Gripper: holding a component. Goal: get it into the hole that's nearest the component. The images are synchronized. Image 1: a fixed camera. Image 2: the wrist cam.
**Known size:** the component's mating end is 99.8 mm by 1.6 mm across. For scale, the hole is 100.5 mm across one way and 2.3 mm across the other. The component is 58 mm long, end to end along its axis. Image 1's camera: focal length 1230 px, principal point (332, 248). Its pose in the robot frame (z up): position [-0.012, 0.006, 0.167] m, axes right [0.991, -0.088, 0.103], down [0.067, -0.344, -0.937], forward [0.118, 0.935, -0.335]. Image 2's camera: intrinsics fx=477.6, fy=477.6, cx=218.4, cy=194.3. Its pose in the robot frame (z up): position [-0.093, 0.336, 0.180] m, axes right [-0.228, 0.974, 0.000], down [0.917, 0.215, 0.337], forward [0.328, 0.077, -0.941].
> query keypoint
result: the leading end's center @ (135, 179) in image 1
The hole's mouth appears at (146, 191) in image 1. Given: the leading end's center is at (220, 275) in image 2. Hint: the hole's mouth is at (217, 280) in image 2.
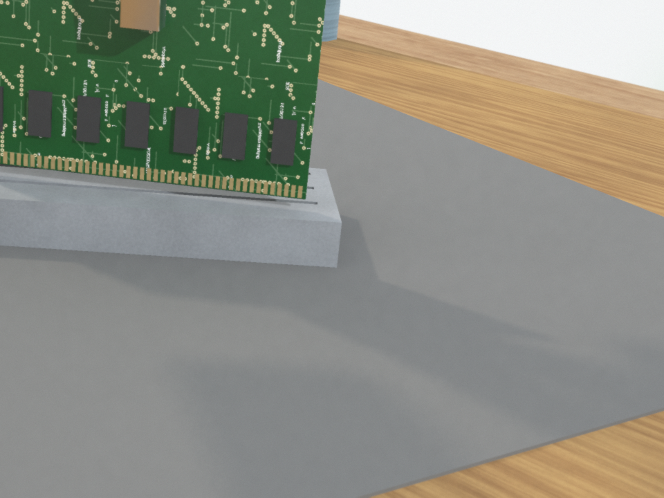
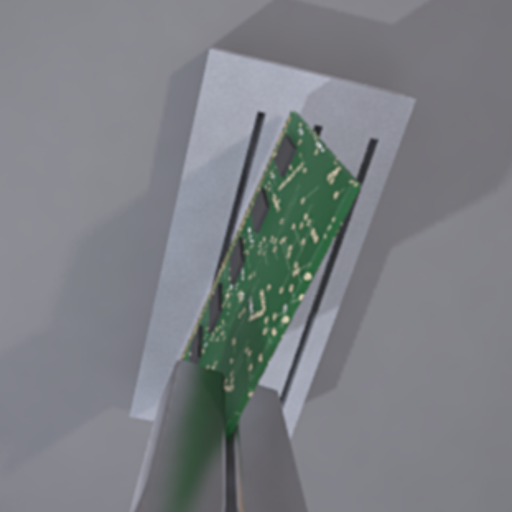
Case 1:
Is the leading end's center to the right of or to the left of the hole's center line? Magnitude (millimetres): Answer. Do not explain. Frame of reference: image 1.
3 mm left
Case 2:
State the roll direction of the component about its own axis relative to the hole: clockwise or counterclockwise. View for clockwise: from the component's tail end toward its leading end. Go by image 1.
Clockwise
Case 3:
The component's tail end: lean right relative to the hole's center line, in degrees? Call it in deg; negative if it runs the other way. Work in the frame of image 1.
0
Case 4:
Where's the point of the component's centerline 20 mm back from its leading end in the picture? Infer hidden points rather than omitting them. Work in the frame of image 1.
(138, 112)
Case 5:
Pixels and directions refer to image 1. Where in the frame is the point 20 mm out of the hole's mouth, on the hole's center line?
(150, 124)
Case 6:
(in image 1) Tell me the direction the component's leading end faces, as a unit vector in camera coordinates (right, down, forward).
[-0.10, 0.94, 0.33]
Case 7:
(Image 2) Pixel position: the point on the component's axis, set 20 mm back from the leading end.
(220, 316)
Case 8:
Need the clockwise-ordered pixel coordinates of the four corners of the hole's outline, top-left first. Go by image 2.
(255, 118), (264, 120), (187, 408), (180, 407)
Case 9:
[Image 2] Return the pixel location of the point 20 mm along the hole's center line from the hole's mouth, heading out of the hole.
(217, 320)
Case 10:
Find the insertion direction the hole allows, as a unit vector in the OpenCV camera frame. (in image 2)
[0.00, -0.34, 0.94]
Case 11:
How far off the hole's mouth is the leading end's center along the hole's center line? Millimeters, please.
3 mm
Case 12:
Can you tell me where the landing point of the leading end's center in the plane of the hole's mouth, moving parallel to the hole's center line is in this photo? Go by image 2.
(220, 269)
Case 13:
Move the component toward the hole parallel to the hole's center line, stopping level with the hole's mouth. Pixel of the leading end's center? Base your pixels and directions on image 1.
(134, 190)
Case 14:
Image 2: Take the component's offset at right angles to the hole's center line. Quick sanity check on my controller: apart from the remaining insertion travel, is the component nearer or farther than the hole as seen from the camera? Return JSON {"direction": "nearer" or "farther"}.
{"direction": "nearer"}
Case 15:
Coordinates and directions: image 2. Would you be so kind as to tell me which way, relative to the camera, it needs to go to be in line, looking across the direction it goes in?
Away from the camera
